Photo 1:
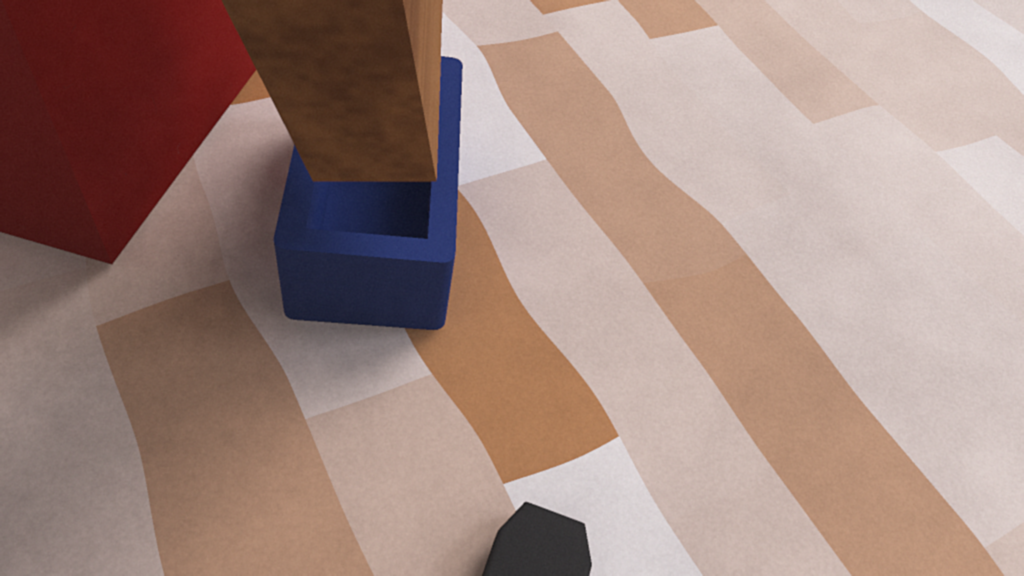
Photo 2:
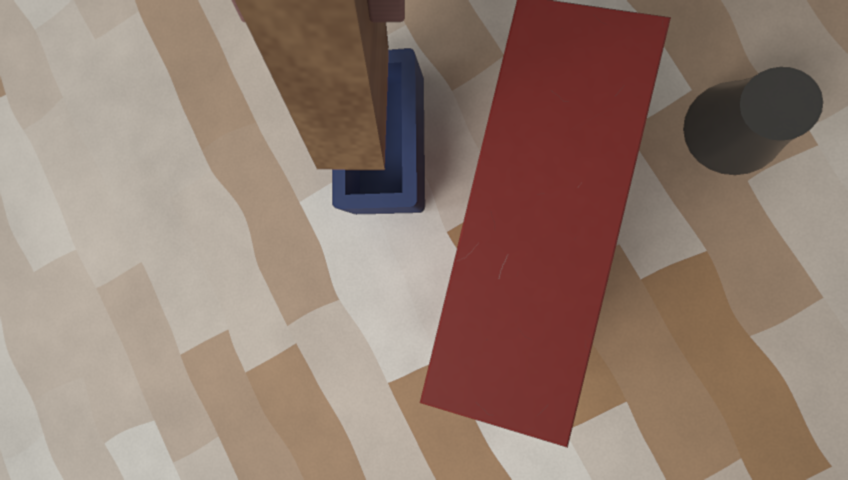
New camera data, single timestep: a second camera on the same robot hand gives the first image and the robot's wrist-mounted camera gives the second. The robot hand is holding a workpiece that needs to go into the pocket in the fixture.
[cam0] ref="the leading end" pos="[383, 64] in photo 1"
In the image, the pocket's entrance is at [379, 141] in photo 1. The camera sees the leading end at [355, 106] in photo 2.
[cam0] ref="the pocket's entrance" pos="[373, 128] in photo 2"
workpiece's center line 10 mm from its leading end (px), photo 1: [373, 24]
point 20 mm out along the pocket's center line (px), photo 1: [381, 49]
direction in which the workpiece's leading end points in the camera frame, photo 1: [0.00, 0.33, 0.94]
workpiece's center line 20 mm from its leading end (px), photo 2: [343, 57]
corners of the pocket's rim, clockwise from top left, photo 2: [344, 66], [401, 62], [402, 192], [345, 194]
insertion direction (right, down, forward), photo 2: [0.15, 0.04, 0.99]
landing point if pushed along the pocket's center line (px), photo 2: [371, 124]
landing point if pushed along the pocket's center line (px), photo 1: [381, 146]
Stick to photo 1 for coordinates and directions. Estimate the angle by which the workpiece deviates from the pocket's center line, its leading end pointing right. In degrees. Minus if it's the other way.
10
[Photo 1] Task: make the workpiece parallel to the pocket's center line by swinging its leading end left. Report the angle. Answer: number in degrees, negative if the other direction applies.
10
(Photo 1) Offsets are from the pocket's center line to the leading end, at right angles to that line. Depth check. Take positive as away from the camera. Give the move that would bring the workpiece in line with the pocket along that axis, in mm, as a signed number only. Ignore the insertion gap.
+1.4
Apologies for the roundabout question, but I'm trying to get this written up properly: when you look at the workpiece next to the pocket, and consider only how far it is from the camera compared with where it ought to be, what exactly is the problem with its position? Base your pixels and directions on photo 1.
It's too close to the camera
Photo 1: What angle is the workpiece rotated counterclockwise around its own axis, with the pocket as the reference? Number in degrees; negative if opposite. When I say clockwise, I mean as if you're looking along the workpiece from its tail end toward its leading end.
1
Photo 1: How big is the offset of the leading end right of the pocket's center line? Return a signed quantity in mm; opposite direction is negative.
0.4
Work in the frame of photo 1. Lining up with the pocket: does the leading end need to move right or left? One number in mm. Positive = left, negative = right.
0.4
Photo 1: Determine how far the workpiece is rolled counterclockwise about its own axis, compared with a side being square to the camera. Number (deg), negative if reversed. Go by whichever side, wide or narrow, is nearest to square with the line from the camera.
-15
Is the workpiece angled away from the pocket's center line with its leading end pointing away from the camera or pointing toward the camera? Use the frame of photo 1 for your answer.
away
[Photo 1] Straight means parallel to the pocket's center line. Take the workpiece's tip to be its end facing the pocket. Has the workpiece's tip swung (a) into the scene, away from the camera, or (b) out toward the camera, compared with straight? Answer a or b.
a
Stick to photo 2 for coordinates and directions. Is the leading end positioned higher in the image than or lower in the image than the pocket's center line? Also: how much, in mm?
higher, 1.4 mm
